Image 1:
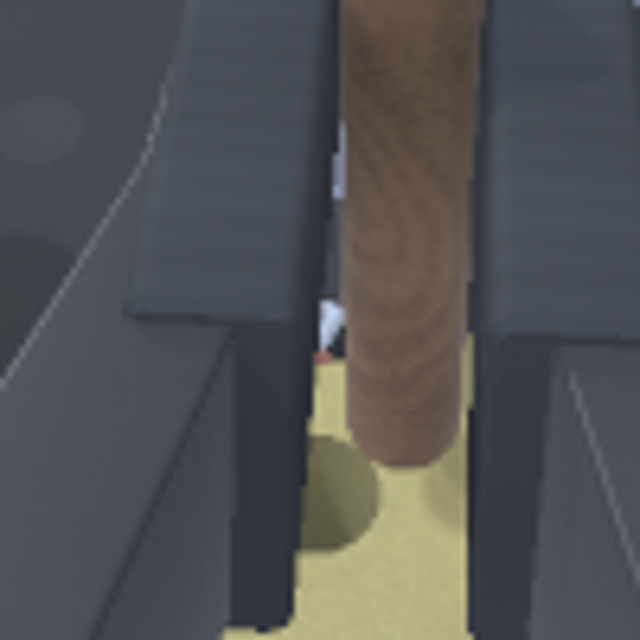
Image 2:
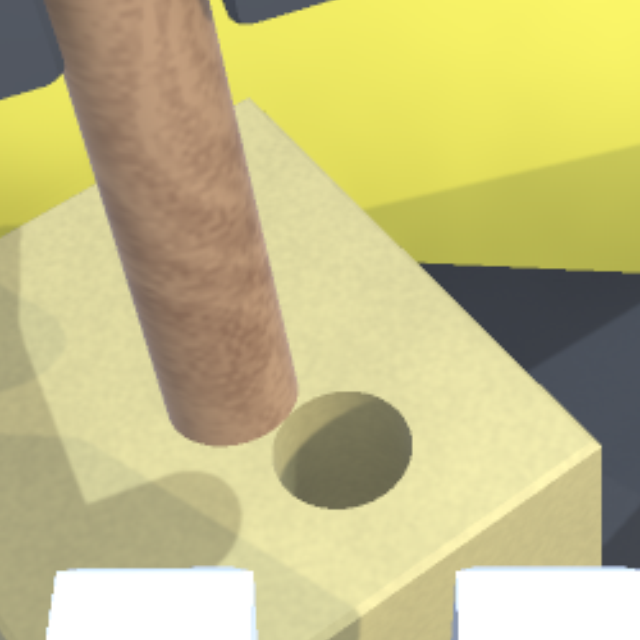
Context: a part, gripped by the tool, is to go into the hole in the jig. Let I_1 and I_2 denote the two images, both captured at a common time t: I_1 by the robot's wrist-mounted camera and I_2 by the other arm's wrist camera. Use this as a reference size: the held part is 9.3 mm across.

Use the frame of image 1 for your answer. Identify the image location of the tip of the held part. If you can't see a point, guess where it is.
(403, 416)
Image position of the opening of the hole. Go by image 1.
(316, 493)
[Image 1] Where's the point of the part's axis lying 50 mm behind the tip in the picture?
(410, 29)
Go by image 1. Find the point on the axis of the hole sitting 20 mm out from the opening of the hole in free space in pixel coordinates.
(318, 331)
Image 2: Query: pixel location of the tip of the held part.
(234, 403)
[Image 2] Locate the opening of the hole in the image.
(342, 448)
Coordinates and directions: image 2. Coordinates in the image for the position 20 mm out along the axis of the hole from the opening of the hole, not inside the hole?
(309, 285)
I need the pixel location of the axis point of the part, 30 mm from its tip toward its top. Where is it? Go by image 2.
(141, 58)
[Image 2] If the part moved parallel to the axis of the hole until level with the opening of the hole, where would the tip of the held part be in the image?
(255, 480)
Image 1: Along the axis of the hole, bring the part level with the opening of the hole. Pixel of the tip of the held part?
(400, 496)
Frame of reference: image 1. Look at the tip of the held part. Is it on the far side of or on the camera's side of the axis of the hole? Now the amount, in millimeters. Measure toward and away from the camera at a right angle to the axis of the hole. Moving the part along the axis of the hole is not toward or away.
Camera's side, 0.1 mm
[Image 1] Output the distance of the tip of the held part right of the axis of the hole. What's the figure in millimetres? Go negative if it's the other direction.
6.9
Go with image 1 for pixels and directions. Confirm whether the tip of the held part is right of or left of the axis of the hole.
Right
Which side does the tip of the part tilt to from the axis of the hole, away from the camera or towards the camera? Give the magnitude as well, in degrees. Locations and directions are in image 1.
Away, 9°
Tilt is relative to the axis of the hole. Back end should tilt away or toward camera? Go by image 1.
away
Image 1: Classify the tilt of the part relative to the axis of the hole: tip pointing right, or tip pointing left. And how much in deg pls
Right, 1°
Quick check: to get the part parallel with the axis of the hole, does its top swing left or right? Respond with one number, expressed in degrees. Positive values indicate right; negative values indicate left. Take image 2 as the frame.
0
